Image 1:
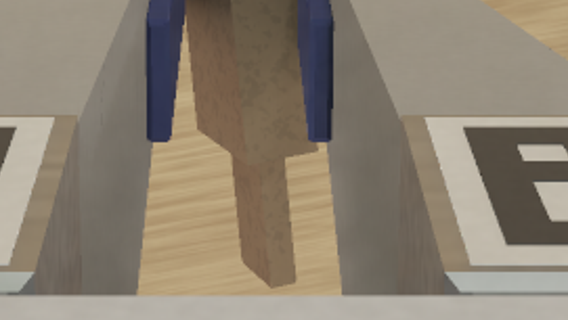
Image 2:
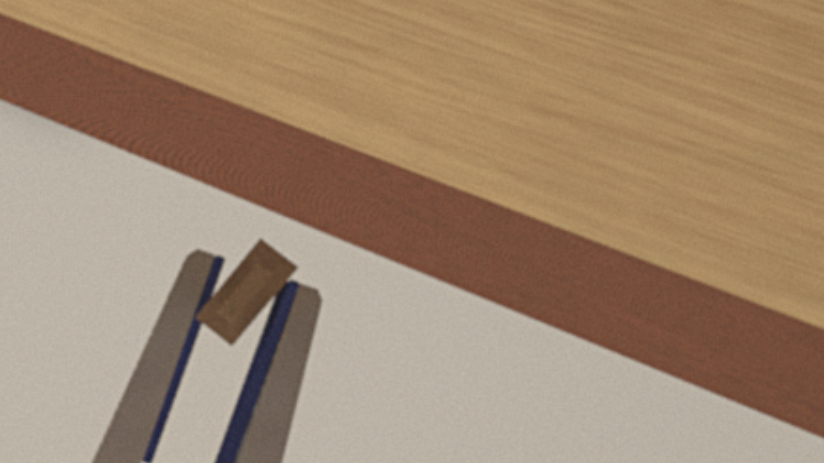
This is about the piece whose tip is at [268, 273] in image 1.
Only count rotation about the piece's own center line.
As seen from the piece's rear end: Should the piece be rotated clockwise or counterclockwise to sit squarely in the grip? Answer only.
clockwise
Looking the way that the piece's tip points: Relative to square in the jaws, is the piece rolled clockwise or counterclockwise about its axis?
counterclockwise
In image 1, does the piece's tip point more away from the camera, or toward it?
away
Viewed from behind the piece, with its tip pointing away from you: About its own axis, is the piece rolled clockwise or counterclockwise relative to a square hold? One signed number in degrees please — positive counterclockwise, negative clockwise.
19
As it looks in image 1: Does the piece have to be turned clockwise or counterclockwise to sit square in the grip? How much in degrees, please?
clockwise, 19 deg
